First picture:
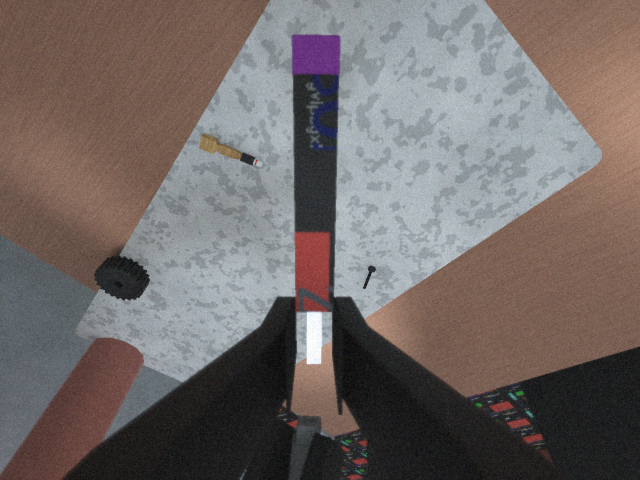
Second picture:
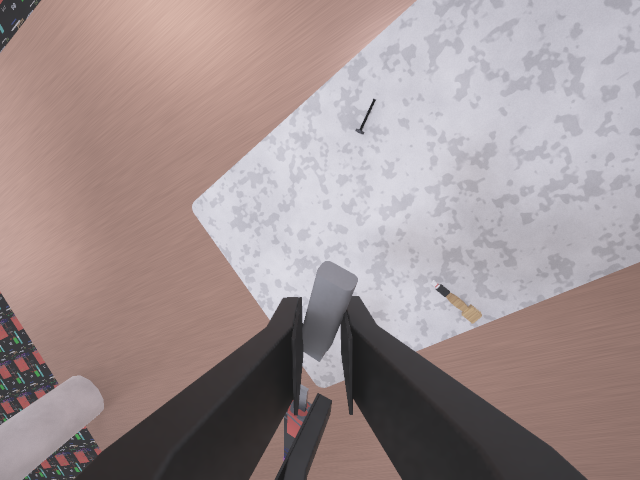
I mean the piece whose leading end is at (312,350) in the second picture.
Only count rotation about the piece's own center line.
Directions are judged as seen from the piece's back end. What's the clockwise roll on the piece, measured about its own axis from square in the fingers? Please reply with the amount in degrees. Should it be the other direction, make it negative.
31
